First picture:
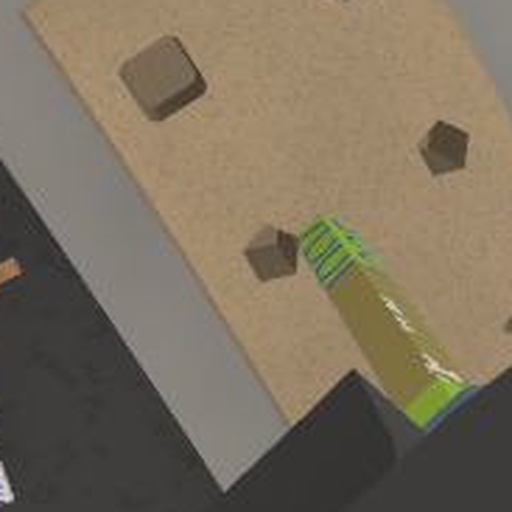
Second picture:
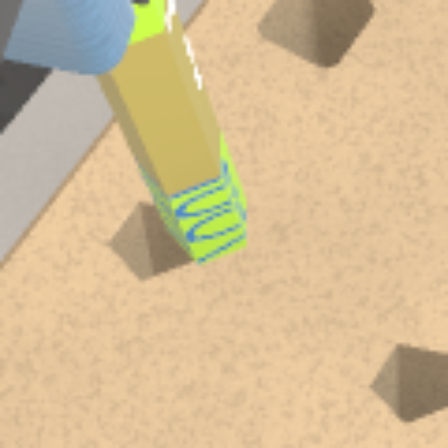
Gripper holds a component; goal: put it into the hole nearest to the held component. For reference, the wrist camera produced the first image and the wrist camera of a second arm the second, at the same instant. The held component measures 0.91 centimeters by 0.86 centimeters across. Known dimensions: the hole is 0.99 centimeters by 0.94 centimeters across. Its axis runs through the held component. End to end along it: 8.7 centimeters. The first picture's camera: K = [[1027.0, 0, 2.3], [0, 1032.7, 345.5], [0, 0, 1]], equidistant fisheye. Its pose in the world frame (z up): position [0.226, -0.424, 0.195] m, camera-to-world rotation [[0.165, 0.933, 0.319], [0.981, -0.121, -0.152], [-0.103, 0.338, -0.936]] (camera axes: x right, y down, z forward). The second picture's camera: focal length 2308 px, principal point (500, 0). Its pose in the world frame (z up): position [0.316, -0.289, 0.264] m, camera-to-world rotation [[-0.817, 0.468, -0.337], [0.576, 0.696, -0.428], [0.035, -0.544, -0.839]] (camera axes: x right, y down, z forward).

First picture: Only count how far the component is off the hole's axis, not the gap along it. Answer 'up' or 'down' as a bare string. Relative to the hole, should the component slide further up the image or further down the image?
down
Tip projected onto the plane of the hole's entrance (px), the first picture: (311, 226)
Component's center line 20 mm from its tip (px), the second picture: (181, 153)
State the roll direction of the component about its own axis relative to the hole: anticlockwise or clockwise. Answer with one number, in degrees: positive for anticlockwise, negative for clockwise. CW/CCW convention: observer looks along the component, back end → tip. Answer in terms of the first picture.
-2
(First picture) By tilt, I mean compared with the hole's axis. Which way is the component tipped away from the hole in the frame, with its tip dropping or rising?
rising
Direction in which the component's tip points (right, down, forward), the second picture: [0.04, 0.44, 0.89]
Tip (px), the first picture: (323, 241)
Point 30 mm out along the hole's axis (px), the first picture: (304, 310)
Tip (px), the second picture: (210, 224)
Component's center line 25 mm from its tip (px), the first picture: (369, 307)
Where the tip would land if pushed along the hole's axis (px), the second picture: (217, 266)
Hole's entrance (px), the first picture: (272, 254)
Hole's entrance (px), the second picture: (154, 238)
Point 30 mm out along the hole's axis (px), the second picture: (127, 103)
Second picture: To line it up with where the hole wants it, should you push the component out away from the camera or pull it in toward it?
Push out
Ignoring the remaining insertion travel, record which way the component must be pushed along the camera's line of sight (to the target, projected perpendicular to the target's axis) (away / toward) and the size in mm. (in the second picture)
Away, 5.0 mm
